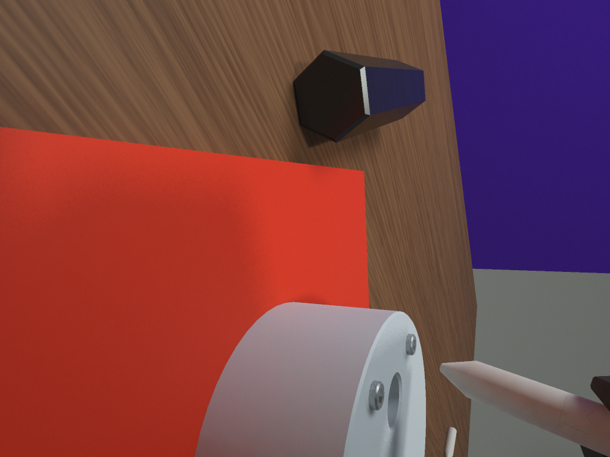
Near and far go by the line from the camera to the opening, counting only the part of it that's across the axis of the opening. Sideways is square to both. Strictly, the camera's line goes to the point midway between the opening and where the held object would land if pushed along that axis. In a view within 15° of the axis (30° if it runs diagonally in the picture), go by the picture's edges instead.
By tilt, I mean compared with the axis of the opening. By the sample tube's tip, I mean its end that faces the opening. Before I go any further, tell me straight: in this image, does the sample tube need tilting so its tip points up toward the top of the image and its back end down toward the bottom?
No

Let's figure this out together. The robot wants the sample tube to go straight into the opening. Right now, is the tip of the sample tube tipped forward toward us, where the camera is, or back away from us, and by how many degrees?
Back away from us, 17 degrees.

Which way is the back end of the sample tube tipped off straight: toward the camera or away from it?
The back end is tipped toward the camera.

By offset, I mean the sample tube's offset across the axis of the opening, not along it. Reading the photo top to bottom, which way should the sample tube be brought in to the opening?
Toward the bottom

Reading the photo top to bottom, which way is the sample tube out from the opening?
Toward the top

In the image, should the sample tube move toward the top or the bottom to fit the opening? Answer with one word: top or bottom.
bottom
